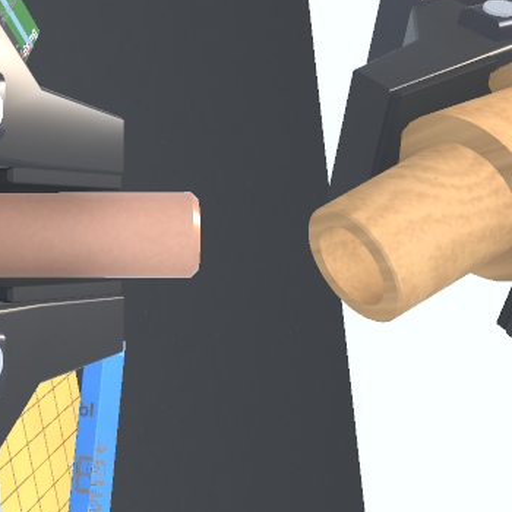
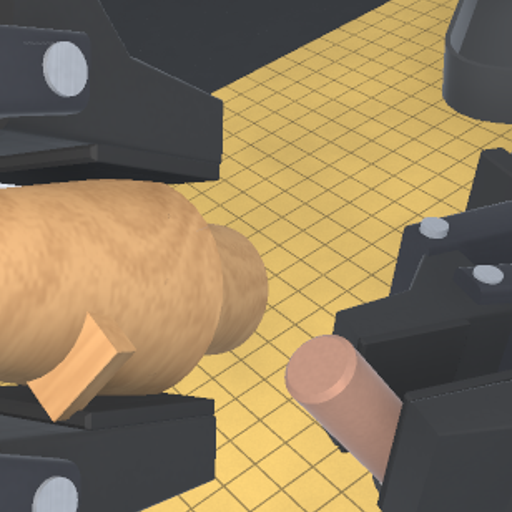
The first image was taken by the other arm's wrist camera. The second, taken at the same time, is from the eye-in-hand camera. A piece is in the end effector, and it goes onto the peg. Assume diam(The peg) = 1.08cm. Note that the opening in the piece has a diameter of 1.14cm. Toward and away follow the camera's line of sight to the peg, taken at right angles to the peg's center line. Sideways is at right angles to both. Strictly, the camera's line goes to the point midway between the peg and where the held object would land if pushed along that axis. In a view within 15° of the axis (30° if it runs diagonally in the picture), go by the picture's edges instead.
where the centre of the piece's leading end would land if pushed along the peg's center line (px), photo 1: [195, 265]
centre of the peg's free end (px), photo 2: [316, 365]
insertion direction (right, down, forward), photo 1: [-0.99, 0.00, 0.10]
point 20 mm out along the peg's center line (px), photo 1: [362, 234]
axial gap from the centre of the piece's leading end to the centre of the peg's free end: 19.5 mm
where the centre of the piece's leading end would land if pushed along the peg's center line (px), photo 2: [284, 363]
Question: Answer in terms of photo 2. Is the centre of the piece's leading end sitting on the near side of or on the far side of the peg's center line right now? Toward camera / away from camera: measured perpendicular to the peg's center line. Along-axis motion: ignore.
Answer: far side
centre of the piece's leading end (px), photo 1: [350, 265]
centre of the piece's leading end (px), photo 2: [210, 289]
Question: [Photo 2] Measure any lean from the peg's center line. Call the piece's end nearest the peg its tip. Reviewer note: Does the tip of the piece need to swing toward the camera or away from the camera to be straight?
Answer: The tip needs to swing 26° toward the camera.
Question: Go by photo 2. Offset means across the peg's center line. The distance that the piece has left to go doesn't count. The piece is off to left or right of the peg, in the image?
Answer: Left
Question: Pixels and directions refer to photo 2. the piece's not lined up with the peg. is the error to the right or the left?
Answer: to the left
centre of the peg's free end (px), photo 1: [197, 234]
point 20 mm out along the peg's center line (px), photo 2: [242, 286]
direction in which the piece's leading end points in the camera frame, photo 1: [-0.87, 0.46, -0.20]
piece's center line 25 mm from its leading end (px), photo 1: [500, 178]
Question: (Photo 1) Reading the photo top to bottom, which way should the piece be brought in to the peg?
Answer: Toward the top
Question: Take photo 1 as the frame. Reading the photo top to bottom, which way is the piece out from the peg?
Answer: Toward the bottom
